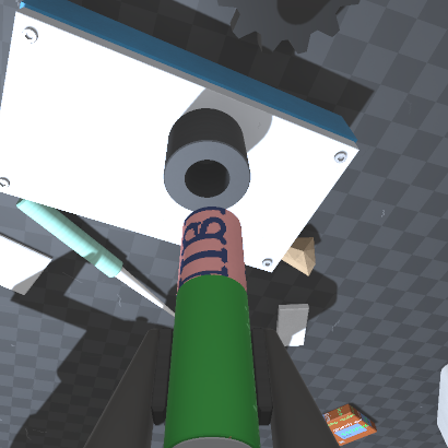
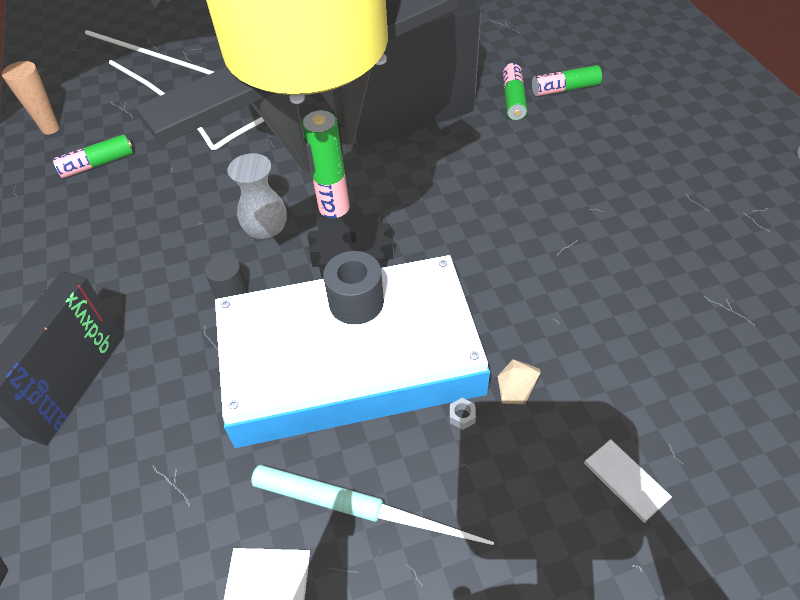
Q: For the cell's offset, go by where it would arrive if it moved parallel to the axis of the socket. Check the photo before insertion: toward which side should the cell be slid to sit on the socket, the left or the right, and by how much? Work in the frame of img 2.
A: The right, 4.0 mm
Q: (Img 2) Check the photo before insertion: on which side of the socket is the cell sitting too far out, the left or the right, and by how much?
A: The left, 4.0 mm
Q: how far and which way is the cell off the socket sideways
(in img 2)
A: 4.0 mm left
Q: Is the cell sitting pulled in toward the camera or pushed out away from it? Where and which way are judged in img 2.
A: Pushed out away from the camera, 9.1 mm.
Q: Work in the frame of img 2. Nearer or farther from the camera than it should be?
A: farther
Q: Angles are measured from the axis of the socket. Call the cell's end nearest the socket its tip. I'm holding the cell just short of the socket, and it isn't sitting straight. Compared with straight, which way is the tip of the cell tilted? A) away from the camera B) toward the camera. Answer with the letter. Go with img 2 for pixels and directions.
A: A
